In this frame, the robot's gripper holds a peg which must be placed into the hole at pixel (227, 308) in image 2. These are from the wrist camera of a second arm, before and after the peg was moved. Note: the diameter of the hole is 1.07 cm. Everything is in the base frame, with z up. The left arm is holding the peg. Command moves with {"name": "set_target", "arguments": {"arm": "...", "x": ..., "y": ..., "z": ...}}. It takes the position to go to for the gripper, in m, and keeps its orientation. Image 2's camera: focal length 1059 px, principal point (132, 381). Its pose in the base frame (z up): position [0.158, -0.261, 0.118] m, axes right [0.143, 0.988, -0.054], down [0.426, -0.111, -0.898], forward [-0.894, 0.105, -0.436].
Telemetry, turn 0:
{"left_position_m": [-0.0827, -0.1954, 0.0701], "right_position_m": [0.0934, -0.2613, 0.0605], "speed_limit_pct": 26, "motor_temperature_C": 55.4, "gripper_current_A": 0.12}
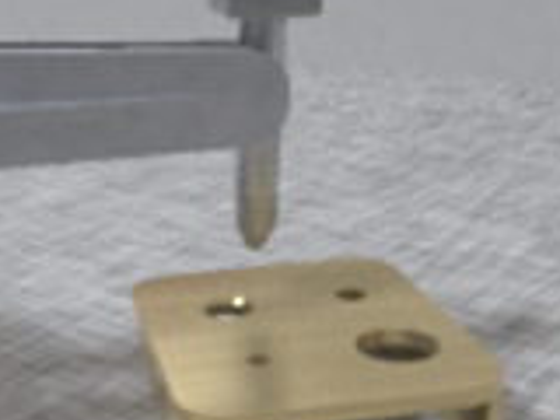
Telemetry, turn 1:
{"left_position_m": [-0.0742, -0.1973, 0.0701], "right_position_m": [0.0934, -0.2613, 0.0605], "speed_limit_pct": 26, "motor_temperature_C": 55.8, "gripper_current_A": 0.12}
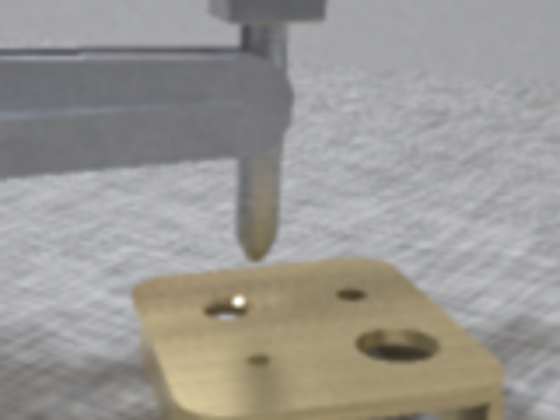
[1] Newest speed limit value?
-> 26%
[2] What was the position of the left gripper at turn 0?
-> [-0.0827, -0.1954, 0.0701]
